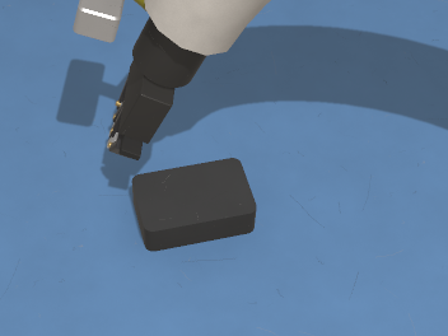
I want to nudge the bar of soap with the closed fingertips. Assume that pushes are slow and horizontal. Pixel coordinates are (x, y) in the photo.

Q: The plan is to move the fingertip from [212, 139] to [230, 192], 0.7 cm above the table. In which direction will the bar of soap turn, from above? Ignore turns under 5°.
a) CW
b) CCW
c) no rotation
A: a
